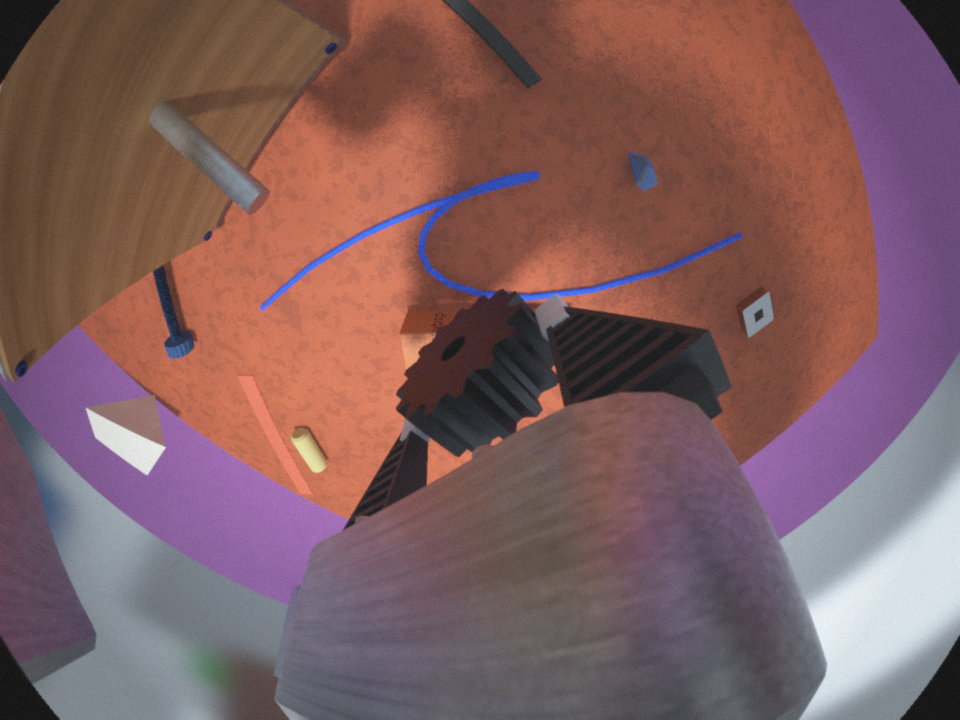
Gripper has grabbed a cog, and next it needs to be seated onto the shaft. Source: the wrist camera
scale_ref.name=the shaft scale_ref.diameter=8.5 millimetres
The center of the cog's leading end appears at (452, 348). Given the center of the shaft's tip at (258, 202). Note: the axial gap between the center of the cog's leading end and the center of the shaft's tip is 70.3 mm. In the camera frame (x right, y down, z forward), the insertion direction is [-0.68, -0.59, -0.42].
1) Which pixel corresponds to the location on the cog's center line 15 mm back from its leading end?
(484, 379)

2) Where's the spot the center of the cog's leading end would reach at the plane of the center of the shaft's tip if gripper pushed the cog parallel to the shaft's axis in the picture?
(271, 192)

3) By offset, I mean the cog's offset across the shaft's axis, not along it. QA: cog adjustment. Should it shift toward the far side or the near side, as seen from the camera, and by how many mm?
Near side, 2.7 mm

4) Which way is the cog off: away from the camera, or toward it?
away

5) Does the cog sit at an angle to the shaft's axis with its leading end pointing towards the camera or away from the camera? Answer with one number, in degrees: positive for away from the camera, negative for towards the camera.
0

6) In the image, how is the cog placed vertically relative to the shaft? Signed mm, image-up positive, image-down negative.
+4.3 mm

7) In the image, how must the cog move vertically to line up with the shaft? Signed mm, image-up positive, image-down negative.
-4.3 mm

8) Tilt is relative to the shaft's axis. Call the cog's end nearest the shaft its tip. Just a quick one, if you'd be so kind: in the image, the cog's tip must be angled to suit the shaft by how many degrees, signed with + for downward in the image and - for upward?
+3°
